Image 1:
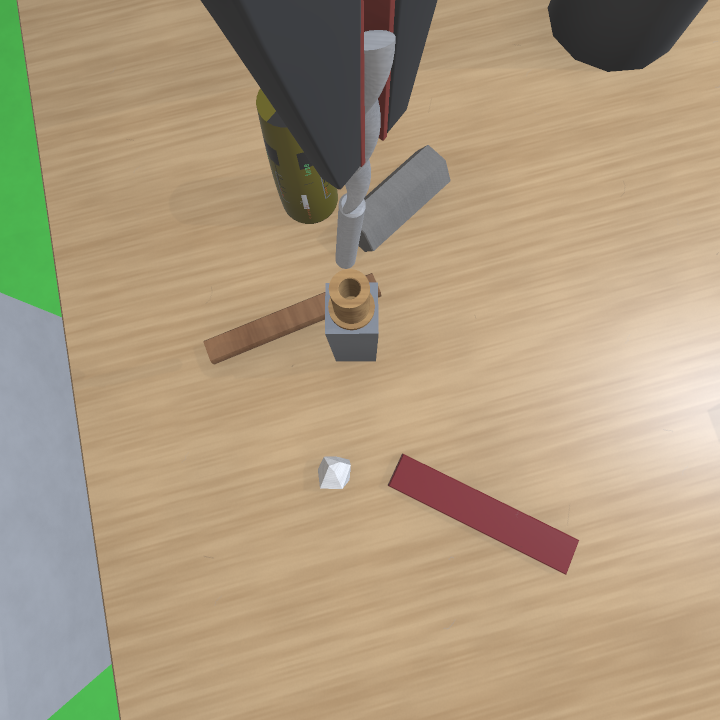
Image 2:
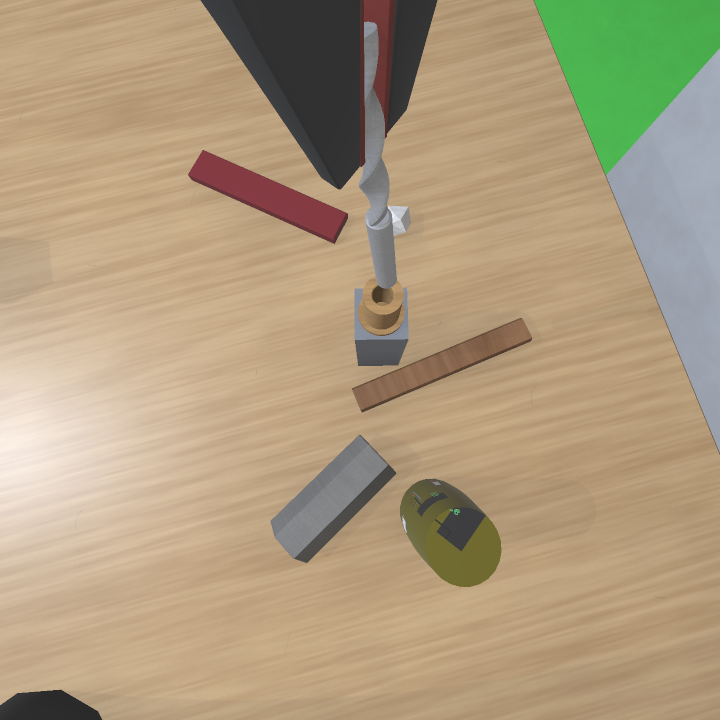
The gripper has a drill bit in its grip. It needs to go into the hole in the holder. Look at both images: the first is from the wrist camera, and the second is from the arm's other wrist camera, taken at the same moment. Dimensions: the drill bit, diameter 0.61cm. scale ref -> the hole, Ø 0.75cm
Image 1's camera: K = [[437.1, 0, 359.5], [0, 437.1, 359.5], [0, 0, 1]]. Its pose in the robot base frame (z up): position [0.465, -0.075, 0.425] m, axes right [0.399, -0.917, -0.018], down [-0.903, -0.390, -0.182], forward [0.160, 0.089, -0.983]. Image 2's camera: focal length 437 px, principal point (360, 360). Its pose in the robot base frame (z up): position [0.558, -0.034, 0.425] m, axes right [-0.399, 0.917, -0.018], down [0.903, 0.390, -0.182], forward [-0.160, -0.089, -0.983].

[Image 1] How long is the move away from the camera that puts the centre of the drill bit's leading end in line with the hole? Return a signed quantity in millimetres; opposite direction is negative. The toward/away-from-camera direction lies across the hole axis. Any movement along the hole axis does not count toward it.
-2.1
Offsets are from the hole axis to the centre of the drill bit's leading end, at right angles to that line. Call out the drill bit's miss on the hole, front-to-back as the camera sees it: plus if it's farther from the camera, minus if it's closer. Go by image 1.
+2.1 mm
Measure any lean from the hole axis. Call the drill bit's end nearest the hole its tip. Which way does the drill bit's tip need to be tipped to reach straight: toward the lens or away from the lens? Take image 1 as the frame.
Toward the lens, by 3.5°.
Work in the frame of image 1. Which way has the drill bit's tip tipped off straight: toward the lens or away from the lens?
Away from the lens, by 3.5°.
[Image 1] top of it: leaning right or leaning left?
right
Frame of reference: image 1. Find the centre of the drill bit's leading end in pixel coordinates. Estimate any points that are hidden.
(345, 259)
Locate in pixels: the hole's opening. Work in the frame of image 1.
(349, 288)
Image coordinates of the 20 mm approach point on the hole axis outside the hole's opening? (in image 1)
(346, 265)
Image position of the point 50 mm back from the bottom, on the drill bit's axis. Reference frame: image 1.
(357, 165)
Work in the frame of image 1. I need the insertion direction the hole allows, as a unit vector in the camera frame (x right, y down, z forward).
[0.02, 0.18, 0.98]
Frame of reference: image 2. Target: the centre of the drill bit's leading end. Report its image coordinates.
(386, 279)
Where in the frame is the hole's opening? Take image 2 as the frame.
(383, 294)
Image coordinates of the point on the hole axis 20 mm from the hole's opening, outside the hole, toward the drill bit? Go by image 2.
(385, 272)
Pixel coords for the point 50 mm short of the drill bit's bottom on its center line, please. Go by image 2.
(372, 172)
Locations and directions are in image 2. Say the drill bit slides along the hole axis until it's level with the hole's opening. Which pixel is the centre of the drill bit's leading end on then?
(384, 300)
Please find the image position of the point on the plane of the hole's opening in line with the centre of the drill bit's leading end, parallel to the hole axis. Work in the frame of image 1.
(348, 282)
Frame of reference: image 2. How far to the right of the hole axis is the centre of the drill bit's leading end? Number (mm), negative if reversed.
0.6
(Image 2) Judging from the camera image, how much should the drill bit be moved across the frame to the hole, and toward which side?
0.6 mm toward the left
